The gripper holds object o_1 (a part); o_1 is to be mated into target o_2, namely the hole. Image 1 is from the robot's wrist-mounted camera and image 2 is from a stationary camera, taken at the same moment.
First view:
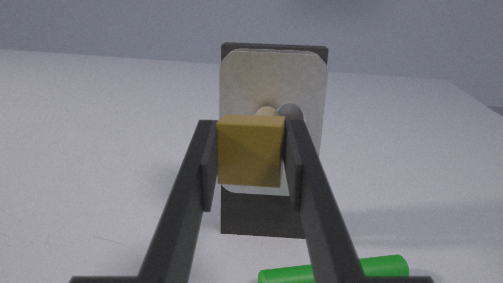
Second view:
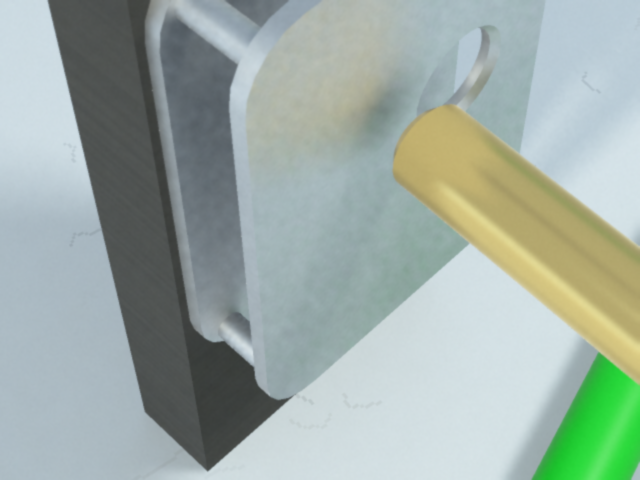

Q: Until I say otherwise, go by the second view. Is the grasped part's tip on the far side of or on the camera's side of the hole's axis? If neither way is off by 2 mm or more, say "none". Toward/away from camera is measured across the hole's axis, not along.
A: camera's side
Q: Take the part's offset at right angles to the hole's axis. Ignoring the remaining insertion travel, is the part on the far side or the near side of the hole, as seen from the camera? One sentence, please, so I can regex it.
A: It is on the near side.
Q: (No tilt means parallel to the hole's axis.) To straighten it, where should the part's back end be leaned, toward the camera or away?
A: It should be leaned away from the camera.
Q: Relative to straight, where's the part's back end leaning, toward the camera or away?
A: It's leaning toward the camera.
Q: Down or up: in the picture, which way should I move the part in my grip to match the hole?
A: up
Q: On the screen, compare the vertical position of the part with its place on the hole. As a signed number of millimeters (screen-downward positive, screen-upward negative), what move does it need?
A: -10 mm
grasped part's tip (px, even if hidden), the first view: (267, 117)
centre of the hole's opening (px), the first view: (289, 118)
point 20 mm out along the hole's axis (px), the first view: (291, 130)
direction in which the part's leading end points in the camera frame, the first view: [0.15, -0.27, 0.95]
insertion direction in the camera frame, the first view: [0.06, -0.34, 0.94]
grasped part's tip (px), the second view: (420, 139)
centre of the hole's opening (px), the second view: (459, 80)
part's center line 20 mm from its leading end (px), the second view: (526, 223)
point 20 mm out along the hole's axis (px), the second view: (569, 158)
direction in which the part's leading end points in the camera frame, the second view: [-0.64, -0.58, 0.50]
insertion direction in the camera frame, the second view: [-0.71, -0.58, 0.41]
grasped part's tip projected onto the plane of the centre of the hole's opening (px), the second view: (399, 123)
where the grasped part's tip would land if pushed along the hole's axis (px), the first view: (267, 115)
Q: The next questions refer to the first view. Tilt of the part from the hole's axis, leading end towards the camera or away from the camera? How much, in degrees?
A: 4° away
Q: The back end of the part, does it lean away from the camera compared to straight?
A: No
